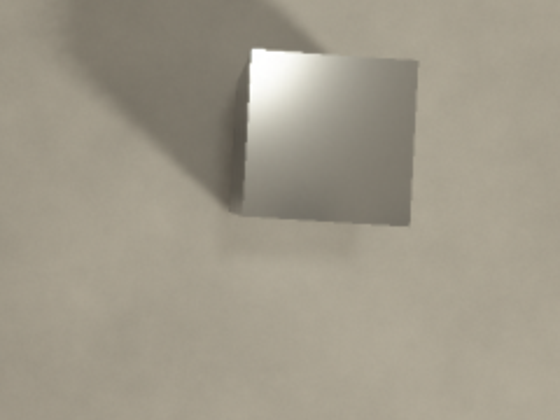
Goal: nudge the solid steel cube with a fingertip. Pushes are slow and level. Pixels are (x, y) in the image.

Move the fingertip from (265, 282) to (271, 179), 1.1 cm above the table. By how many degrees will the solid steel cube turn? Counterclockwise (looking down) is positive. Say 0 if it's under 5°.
-7
